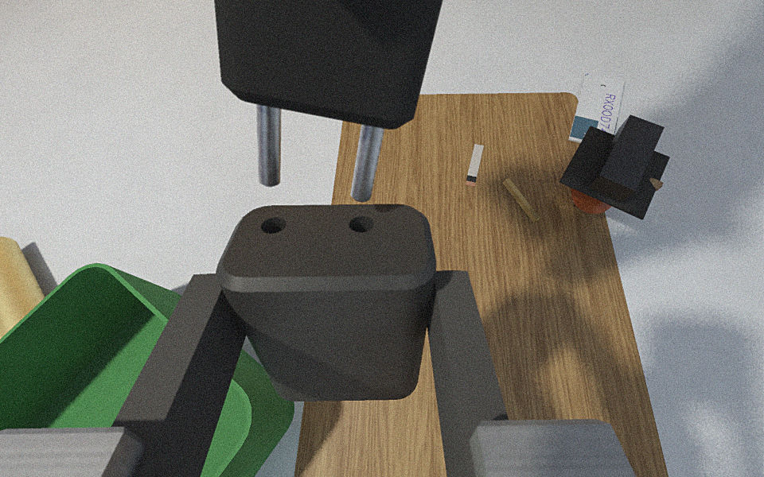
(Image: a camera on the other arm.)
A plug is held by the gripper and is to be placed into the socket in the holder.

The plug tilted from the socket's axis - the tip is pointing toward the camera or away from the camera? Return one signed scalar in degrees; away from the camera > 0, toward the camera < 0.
-3
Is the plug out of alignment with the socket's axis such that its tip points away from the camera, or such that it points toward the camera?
Toward
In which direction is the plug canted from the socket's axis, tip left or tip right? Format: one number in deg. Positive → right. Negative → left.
-12
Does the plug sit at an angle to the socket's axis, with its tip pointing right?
No
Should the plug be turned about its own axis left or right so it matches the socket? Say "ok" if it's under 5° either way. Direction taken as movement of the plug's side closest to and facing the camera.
ok
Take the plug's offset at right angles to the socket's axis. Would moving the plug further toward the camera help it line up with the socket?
Yes
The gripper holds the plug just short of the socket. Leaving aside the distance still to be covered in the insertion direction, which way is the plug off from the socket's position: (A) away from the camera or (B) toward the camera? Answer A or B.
A
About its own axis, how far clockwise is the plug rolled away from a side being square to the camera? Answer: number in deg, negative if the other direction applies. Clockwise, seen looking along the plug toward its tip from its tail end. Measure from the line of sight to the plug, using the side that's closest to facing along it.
6
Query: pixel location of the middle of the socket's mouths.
(317, 224)
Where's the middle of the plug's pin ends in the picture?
(315, 190)
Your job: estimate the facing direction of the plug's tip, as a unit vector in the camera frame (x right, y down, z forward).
[-0.19, 0.79, 0.58]
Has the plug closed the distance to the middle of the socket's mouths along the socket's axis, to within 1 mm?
No
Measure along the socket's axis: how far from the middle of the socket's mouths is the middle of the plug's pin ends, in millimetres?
6.7 mm
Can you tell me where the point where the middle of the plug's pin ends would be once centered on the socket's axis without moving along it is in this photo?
(313, 199)
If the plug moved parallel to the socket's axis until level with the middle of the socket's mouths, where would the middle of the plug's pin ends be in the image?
(319, 215)
